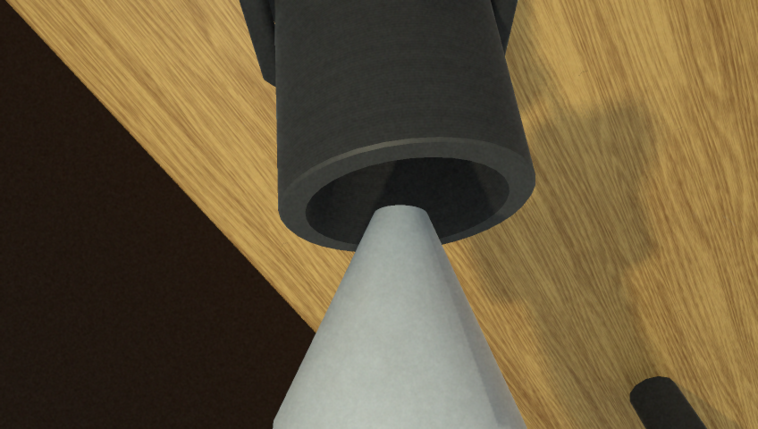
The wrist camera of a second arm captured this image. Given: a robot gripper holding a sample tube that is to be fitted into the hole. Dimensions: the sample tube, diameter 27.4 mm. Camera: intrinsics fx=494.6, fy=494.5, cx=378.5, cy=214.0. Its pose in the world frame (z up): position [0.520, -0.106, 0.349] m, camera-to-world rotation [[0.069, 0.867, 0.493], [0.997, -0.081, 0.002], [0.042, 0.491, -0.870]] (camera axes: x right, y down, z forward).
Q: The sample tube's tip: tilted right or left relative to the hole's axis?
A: Right
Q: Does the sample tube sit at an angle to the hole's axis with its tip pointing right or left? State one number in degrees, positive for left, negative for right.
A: -7
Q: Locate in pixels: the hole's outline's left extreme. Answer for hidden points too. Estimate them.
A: (308, 222)
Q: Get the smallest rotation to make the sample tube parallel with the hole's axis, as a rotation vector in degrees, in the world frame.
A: [-6, -4, 4]
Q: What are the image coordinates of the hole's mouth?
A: (407, 209)
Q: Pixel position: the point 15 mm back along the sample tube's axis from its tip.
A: (399, 334)
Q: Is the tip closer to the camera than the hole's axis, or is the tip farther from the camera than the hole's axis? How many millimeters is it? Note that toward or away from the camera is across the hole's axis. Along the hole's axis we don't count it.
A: 5.5 mm closer
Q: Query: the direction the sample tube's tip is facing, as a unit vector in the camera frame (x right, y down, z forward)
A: [0.02, -0.94, 0.35]
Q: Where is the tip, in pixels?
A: (400, 214)
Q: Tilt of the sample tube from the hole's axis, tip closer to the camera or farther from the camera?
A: Closer
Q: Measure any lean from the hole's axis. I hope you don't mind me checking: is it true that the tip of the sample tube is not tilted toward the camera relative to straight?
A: No
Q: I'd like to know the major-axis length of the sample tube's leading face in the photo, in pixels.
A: 53
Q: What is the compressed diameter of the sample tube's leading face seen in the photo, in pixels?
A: 18
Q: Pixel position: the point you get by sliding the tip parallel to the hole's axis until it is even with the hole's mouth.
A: (397, 193)
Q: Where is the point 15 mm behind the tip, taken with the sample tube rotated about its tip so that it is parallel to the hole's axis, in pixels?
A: (415, 332)
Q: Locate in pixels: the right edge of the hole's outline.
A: (508, 196)
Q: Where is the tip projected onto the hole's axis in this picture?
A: (409, 229)
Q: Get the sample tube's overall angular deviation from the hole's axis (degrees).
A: 8
